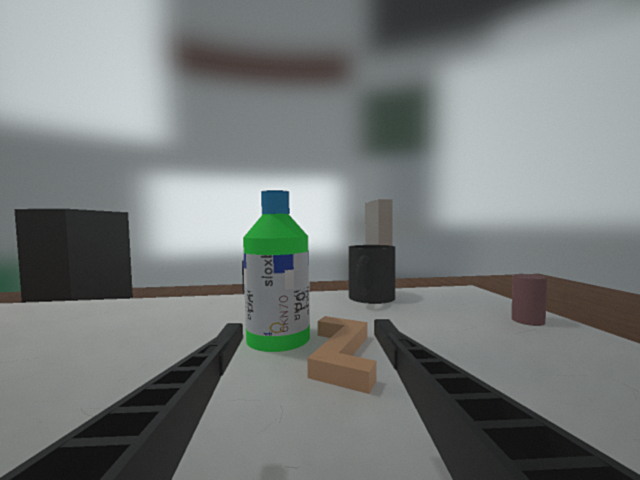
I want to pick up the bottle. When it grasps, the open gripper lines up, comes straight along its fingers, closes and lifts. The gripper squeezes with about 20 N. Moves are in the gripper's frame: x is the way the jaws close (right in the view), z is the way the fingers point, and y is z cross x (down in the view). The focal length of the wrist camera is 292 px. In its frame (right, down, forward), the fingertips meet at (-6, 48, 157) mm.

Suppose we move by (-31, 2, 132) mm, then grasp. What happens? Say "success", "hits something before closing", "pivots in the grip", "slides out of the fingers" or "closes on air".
success

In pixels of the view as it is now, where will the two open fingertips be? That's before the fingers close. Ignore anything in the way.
(240, 283) and (311, 282)
